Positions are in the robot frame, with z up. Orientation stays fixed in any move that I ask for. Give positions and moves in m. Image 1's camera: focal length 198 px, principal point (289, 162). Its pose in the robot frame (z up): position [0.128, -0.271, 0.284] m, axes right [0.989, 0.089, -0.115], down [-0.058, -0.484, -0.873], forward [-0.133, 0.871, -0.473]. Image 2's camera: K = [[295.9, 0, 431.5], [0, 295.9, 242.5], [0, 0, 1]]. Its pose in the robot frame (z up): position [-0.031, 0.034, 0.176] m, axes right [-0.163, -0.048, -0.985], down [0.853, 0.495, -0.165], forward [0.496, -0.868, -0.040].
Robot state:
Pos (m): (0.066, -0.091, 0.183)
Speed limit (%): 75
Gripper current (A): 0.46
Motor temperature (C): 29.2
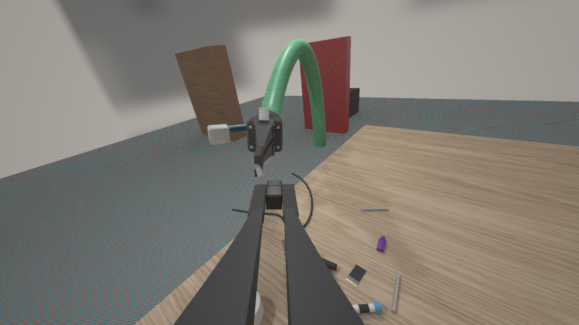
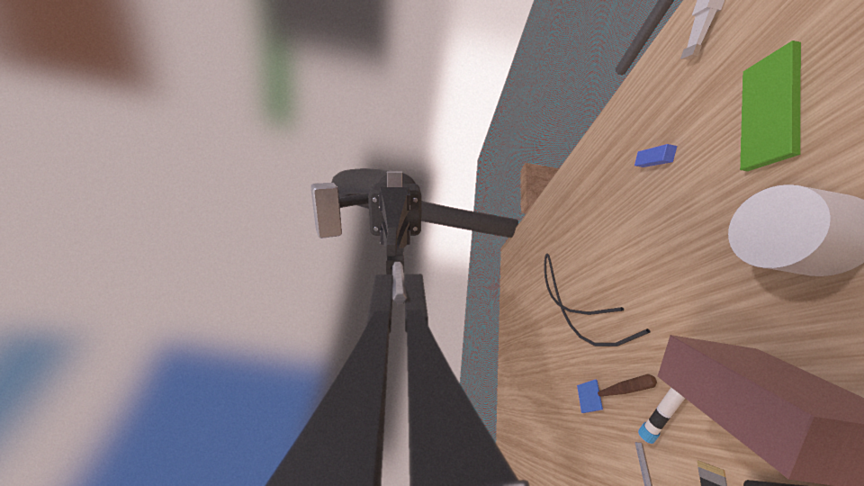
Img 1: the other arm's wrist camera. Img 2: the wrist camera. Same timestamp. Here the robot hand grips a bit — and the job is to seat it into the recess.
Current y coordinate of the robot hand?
-0.091 m
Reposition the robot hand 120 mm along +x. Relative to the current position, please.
(0.120, 0.000, 0.000)
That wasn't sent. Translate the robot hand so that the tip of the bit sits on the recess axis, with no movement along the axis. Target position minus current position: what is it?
(0.013, 0.002, 0.001)
